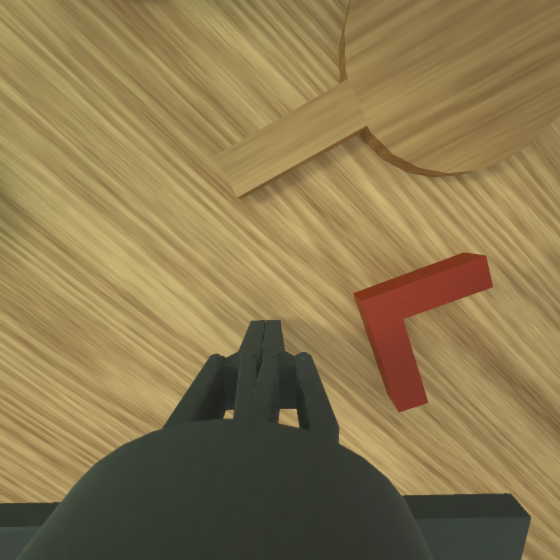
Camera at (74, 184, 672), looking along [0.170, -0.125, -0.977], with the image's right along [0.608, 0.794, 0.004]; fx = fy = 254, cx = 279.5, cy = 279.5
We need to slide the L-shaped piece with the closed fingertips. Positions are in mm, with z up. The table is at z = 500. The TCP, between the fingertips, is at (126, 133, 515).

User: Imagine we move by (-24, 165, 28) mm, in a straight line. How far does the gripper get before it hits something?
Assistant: All the way

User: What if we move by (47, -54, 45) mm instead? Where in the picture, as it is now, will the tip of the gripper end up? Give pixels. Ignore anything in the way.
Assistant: (237, 489)

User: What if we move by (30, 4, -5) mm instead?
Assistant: (297, 360)
